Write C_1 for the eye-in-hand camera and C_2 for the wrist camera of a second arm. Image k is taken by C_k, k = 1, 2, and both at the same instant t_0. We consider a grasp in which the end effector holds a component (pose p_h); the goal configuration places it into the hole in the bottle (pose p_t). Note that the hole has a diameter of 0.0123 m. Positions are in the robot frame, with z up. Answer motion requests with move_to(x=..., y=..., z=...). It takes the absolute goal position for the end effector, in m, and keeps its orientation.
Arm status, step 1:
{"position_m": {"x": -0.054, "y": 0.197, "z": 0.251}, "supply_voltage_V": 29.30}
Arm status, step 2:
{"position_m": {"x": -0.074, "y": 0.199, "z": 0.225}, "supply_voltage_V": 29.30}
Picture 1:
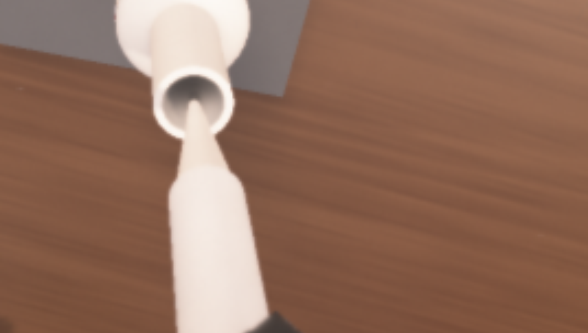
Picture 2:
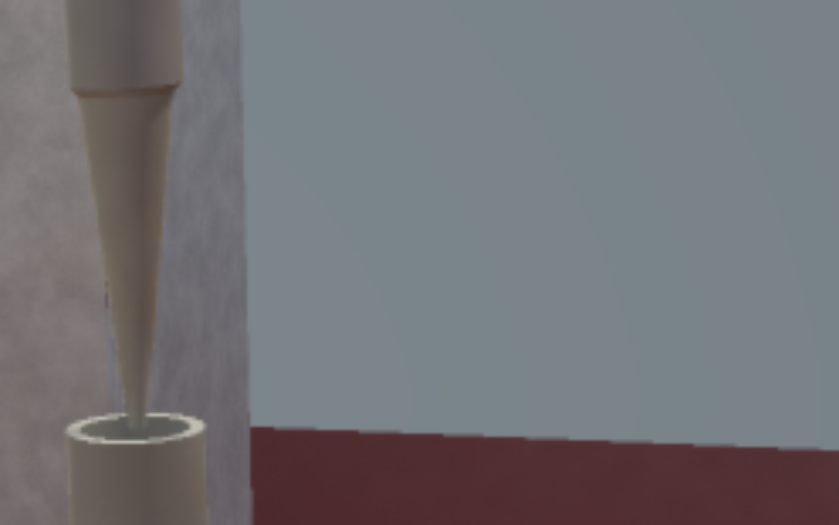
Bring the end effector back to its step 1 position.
move_to(x=-0.054, y=0.197, z=0.251)
